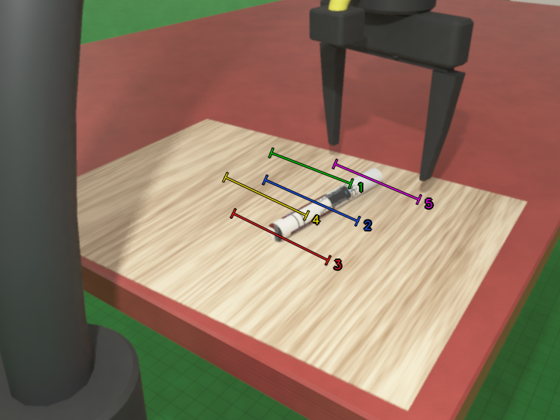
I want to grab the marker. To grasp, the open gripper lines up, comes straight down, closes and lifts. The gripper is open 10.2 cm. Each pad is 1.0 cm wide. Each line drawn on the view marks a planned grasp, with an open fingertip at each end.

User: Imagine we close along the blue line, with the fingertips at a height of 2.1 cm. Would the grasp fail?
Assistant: Yes
